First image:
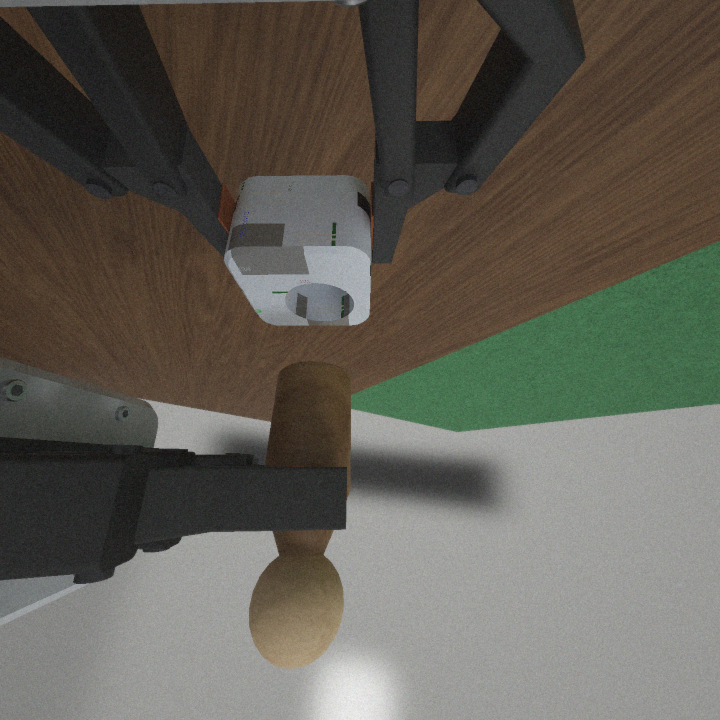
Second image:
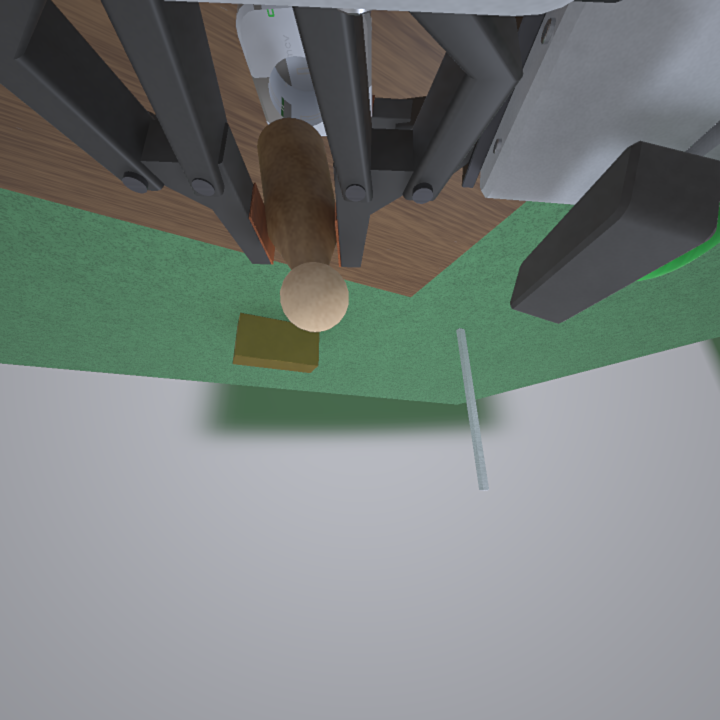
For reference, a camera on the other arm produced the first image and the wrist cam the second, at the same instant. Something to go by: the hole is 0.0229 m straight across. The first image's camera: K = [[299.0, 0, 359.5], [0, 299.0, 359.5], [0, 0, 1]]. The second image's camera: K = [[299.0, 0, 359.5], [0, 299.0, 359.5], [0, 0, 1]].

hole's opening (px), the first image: (319, 304)
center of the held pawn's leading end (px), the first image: (315, 378)
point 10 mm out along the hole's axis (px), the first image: (318, 330)
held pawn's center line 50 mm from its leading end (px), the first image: (299, 576)
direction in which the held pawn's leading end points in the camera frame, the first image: [-0.01, -0.86, 0.51]
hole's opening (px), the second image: (301, 95)
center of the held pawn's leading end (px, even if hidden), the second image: (291, 150)
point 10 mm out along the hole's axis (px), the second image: (301, 116)
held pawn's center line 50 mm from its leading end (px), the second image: (312, 283)
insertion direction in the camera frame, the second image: [-0.03, -0.97, 0.24]
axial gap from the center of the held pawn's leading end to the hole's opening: 25.1 mm
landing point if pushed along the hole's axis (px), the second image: (293, 94)
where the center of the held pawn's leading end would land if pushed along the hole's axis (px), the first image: (319, 308)
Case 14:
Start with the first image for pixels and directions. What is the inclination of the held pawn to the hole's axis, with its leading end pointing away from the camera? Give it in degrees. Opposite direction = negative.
8
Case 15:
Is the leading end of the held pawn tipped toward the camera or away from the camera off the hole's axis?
away
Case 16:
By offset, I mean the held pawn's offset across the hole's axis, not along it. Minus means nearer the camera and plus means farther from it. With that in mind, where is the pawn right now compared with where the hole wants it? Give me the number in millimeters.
+2.9 mm
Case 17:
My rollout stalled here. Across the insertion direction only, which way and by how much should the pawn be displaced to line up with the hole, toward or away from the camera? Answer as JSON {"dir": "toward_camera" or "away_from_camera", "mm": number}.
{"dir": "toward_camera", "mm": 2.9}
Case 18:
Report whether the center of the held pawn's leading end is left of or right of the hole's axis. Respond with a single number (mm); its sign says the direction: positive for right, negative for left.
0.0
